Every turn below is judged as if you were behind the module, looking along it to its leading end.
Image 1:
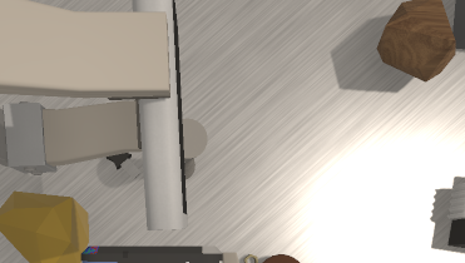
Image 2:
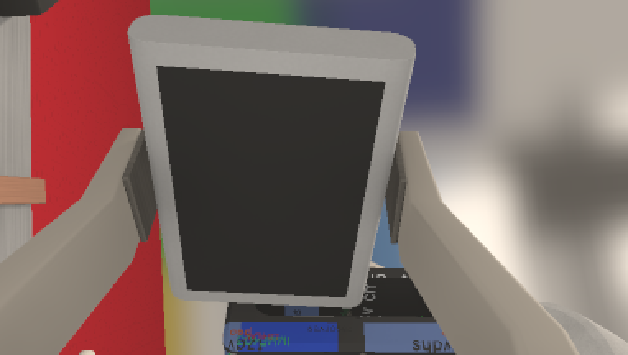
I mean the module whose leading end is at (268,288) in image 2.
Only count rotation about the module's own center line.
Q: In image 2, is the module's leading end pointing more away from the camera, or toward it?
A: Away
